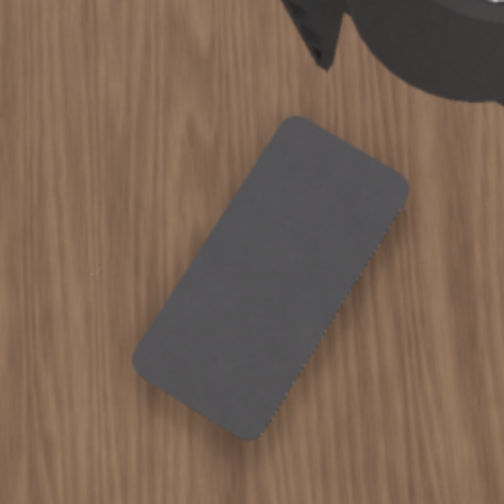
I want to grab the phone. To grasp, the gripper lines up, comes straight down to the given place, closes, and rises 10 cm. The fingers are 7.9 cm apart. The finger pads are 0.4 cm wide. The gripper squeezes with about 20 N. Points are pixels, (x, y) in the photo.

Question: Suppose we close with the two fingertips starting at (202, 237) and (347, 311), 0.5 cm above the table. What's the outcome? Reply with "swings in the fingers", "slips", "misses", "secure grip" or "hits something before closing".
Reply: secure grip
